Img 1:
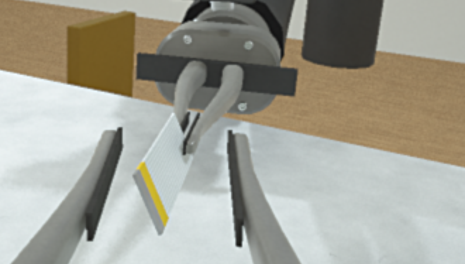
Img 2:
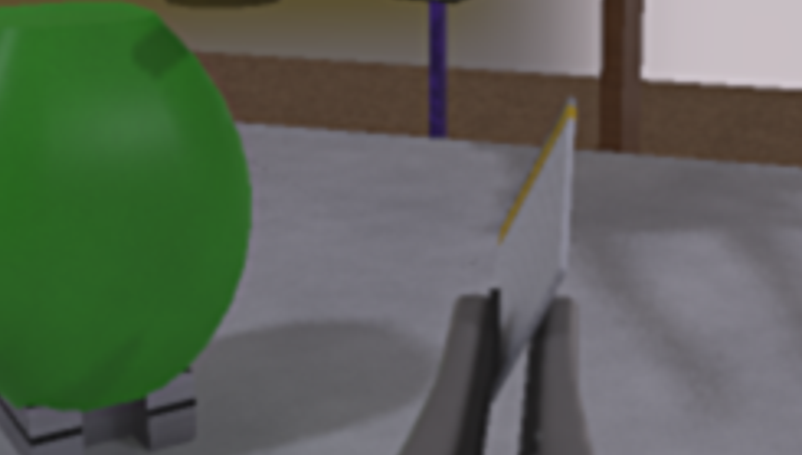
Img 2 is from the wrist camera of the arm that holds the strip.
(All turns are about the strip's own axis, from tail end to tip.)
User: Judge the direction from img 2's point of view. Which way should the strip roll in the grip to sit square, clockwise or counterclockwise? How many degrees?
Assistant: counterclockwise, 26.6°

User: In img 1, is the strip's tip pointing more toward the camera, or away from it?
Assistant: toward

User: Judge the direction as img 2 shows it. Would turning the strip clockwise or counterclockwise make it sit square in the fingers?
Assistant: counterclockwise

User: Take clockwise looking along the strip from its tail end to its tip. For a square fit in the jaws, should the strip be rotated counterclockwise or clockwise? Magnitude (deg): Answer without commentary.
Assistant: counterclockwise, 26.6°
